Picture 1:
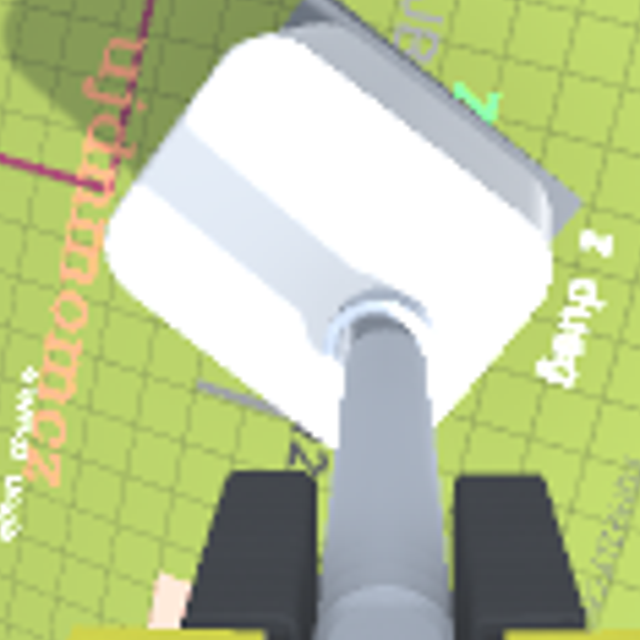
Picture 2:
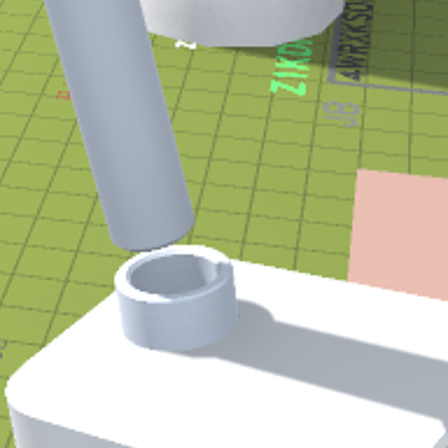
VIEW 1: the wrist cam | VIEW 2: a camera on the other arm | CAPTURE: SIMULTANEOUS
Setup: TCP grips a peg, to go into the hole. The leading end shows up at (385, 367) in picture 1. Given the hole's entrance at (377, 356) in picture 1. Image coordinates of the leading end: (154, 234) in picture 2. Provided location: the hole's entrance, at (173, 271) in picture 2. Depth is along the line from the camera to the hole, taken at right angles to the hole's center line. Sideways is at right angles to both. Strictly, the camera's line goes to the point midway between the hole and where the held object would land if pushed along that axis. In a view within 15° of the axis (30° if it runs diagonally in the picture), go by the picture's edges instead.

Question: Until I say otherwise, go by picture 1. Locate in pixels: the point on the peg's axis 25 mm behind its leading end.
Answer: (385, 421)
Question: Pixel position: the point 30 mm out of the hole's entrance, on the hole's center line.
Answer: (351, 417)
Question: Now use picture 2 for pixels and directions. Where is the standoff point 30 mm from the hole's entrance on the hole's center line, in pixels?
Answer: (150, 91)
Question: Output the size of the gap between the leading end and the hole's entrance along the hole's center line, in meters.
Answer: 0.0068
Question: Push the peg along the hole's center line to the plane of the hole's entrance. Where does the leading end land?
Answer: (159, 273)
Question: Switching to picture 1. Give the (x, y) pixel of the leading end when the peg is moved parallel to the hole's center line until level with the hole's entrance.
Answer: (390, 355)
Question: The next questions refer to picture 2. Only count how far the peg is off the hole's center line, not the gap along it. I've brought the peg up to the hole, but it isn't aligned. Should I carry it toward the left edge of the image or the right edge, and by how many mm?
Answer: The right edge, 2.2 mm
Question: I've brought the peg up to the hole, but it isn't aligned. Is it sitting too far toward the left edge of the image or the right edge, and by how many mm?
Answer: The left edge, 2.2 mm
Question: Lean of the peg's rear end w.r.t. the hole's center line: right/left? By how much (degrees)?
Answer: 7 deg left
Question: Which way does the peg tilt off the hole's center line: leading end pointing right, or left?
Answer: Right
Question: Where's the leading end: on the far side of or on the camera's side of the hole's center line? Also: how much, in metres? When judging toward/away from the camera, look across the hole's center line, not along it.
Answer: 0.0002 m to the camera's side
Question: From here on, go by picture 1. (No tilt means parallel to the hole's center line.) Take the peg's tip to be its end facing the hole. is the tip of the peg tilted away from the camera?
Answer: yes
